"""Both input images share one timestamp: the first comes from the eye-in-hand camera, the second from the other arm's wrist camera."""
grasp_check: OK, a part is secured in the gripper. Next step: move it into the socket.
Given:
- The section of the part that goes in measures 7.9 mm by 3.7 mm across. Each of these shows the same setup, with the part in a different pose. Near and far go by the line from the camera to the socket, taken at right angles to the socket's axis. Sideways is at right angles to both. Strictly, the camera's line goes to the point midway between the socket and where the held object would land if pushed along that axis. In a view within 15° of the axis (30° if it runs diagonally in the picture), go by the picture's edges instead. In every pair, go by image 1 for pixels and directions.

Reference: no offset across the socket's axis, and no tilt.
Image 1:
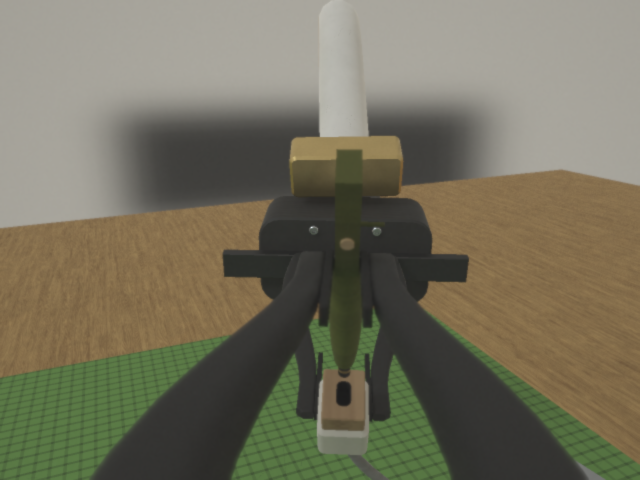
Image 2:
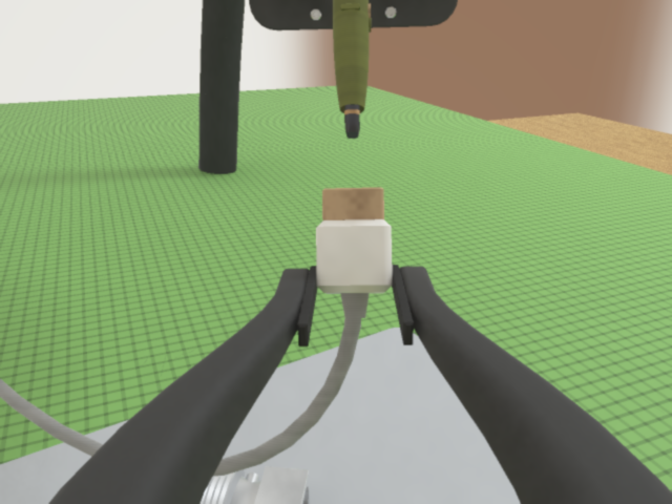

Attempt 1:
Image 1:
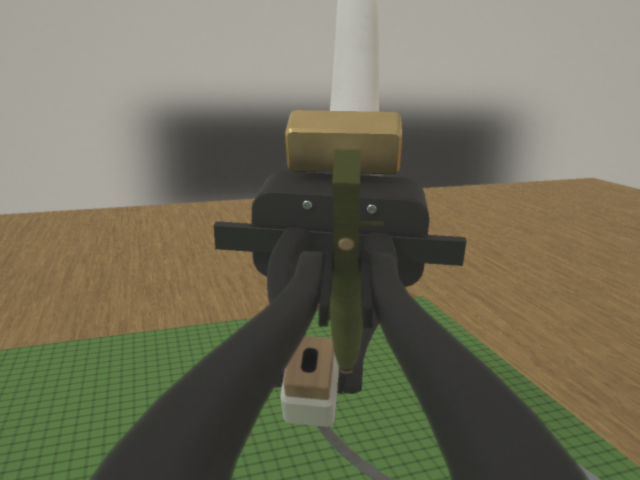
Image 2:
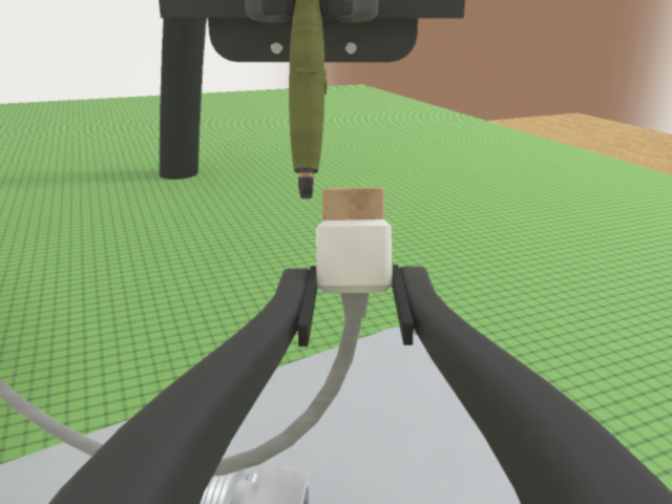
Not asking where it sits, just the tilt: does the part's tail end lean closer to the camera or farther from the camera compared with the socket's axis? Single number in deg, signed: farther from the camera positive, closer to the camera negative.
0
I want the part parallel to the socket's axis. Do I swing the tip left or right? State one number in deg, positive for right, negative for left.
-1
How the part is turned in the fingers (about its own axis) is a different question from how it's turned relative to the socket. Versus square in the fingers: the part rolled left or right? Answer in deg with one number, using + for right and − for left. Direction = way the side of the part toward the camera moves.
0
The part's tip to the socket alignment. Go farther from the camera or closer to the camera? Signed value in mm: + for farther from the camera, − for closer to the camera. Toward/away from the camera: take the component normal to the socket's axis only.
3.7

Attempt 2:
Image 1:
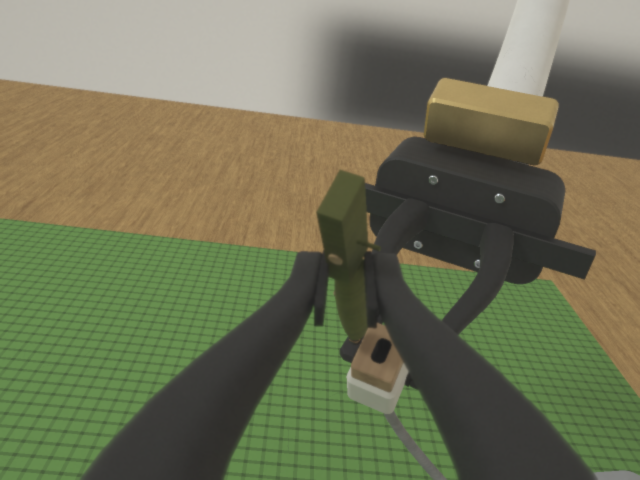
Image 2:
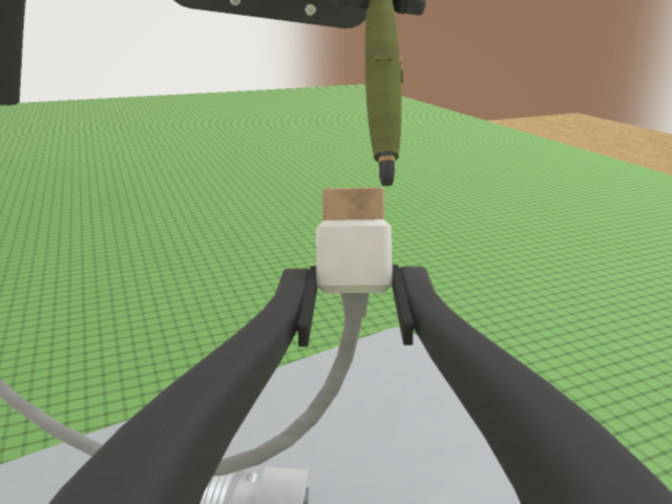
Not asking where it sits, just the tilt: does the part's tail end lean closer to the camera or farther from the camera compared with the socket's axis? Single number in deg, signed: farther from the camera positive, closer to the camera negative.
-7
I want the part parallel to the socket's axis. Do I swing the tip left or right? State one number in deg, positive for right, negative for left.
-2
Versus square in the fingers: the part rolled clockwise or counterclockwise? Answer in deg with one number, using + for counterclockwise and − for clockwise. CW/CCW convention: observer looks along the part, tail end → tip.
-23
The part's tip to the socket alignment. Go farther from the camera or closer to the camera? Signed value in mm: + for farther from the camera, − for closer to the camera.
-3.5

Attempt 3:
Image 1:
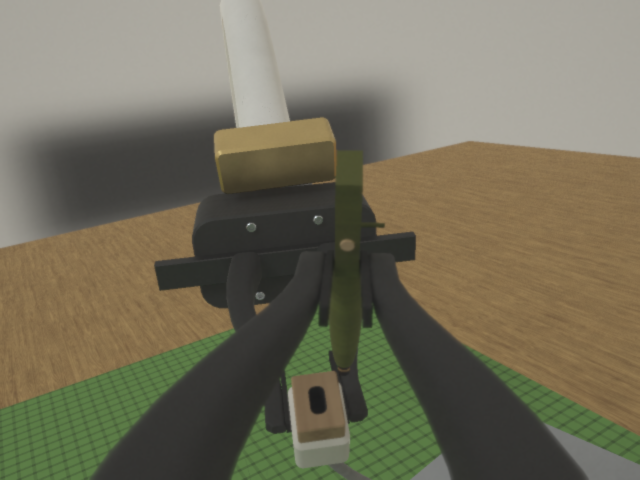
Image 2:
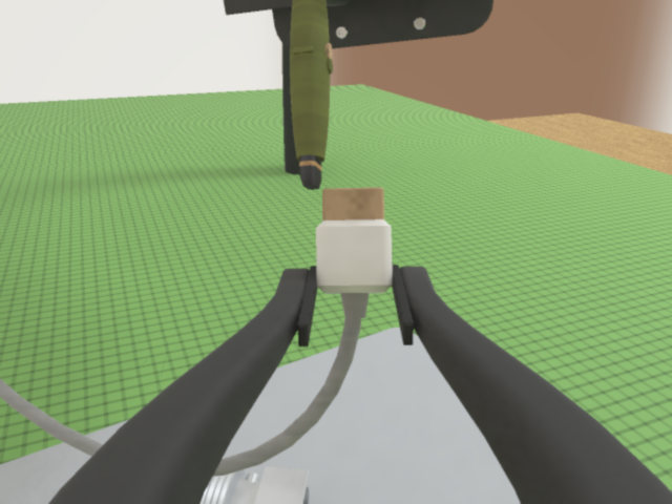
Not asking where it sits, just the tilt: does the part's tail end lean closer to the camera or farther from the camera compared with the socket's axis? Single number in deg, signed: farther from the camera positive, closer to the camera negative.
0
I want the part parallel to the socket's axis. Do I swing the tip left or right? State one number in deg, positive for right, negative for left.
0
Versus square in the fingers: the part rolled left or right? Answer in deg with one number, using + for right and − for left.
0
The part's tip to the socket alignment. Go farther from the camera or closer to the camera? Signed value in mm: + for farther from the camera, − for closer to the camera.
-10.9

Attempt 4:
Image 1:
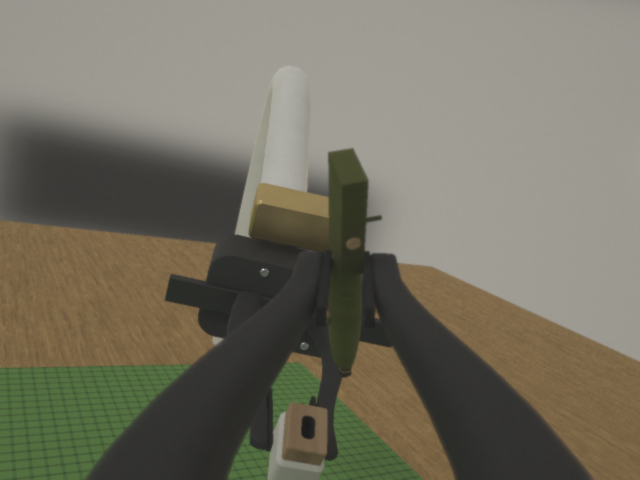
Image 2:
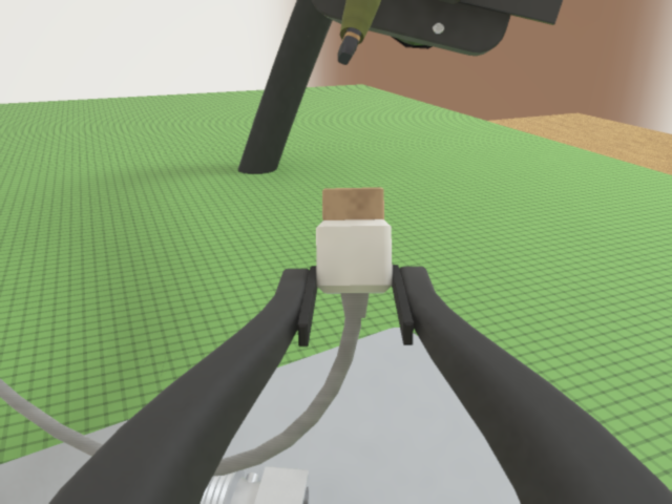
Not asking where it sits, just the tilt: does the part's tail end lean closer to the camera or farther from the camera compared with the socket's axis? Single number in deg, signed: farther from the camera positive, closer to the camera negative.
-13
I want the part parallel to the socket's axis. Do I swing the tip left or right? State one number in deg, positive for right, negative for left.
-13
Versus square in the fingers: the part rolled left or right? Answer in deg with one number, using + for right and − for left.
17
